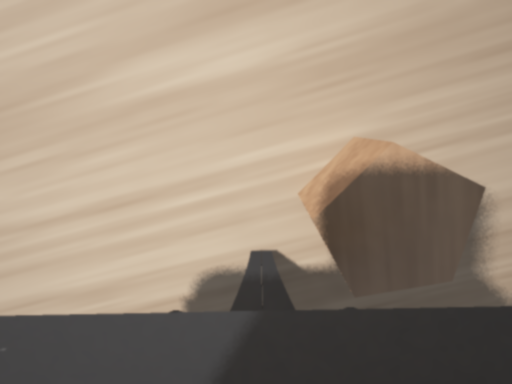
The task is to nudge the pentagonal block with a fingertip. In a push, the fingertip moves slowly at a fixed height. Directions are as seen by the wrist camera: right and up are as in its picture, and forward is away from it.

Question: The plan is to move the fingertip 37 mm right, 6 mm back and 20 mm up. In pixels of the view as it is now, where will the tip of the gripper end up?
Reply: (347, 214)

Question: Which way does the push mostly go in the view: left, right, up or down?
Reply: right

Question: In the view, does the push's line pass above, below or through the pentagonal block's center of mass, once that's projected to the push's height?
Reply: Through it

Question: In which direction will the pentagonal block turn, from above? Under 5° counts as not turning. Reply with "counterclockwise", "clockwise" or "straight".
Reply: straight
